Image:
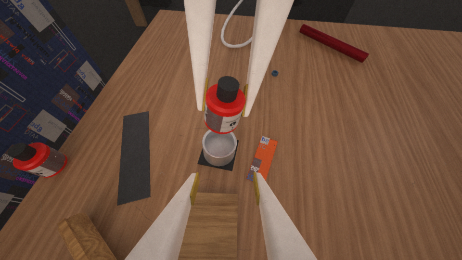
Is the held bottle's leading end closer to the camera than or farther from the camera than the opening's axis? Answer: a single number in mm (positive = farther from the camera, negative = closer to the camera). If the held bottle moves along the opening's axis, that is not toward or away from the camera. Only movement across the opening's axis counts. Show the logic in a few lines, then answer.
Leading end at (221, 120), opening at (219, 141)
Gap along the axis ≈ 45.0 mm
Pushed straight in, it lands at (220, 143)
Its miss has a component of 1.7 px closer to the camera
Scale that way ≈ 0.79 px/mm
Offset = 1.7 / 0.79 = 2.2 mm
Answer: -2.2
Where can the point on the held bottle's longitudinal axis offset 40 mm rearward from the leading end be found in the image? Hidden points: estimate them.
(227, 88)
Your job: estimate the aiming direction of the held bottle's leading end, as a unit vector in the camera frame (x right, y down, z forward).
[-0.17, 0.54, 0.83]
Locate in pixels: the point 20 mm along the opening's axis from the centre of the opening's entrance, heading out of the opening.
(219, 132)
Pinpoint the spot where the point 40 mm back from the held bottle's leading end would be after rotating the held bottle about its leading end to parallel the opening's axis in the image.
(222, 89)
